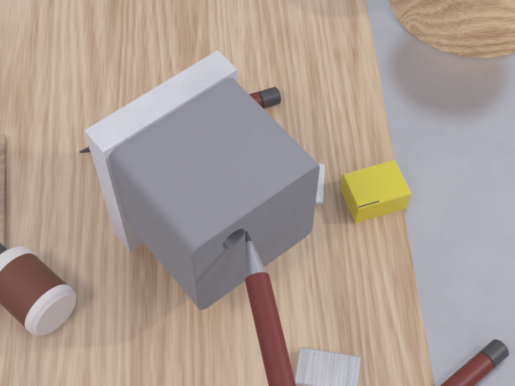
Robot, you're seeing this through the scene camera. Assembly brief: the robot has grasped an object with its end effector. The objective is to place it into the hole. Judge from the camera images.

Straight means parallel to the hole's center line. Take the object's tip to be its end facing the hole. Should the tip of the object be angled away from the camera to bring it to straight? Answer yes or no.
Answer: no

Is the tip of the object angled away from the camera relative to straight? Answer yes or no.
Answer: yes

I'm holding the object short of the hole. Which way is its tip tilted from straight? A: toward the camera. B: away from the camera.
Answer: B

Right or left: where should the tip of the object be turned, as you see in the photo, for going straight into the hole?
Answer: left

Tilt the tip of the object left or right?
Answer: Left

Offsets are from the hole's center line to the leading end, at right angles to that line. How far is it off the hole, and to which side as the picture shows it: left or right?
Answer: 6.3 mm to the right

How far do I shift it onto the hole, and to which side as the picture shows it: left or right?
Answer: 6.3 mm to the left

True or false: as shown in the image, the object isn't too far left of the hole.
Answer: True
